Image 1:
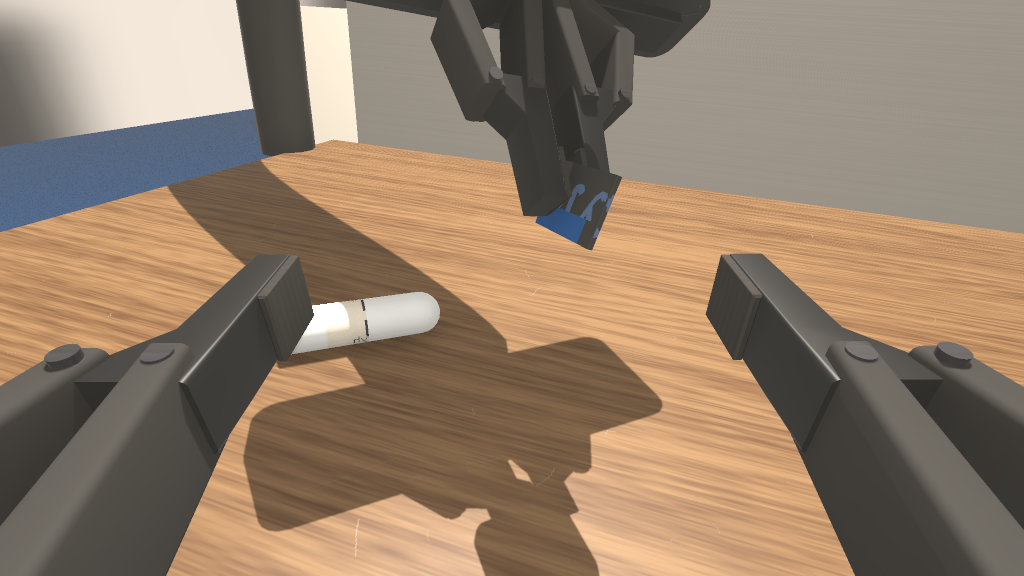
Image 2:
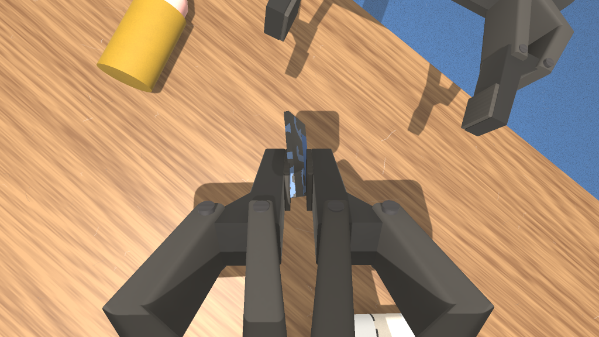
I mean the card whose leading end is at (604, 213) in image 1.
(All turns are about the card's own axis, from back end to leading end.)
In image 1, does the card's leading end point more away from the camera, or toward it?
toward

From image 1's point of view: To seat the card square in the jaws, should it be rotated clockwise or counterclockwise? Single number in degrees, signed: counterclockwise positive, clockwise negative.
+15.7

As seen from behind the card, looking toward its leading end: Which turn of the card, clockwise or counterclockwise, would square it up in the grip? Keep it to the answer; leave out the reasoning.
clockwise

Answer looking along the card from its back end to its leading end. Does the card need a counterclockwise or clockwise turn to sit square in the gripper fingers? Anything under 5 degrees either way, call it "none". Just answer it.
clockwise

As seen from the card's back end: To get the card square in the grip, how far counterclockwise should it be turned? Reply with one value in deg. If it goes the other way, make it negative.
-15.7
